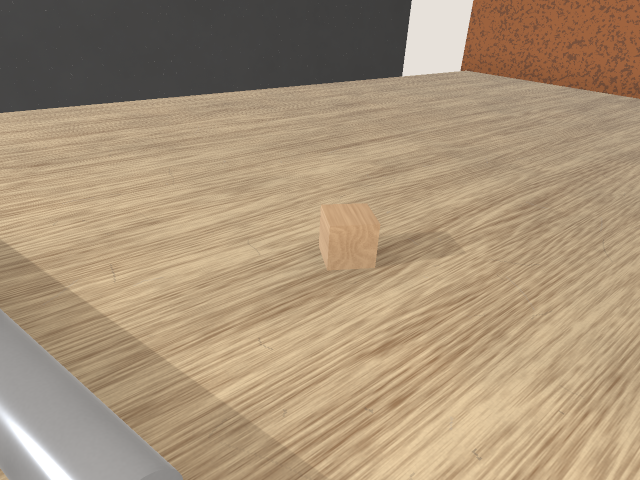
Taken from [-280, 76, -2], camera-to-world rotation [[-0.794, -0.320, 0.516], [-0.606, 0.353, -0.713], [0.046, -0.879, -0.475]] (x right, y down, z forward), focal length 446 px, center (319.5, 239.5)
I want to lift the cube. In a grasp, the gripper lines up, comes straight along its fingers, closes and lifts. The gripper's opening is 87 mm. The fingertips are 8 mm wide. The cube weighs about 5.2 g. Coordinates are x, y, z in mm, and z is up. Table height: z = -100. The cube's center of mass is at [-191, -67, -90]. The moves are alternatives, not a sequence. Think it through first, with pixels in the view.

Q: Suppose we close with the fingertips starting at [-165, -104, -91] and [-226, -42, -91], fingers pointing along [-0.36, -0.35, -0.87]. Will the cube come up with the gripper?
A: Open fingertips: [346, 196] and [390, 295]
Their height above the table: 9 mm
Way in: clear.
The fingers overlap it by 15 mm from their tips.
Width at the pads: 20 mm
Once gripped, the pads press on it head-on.
Weight: about 5.2 g
Center of mass: [347, 235]
The pads can hold that.
Answer: Yes.

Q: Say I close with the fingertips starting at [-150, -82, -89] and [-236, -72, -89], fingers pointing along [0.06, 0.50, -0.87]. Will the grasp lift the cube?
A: Open fingertips: [297, 196] and [455, 265]
Their height above the table: 11 mm
Way in: clear.
The fingers overlap it by 9 mm from their tips.
They meet a corner or a slope.
That's too steep for friction to hold.
Answer: No.

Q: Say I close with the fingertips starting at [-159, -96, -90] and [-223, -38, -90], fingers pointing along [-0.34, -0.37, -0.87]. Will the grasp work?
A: Open fingertips: [328, 196] and [379, 296]
Their height above the table: 10 mm
Way in: clear.
The fingers overlap it by 15 mm from their tips.
Width at the pads: 20 mm
Once gripped, the pads press on it head-on.
Weight: about 5.2 g
Center of mass: [347, 235]
The pads can hold that.
Answer: Yes.
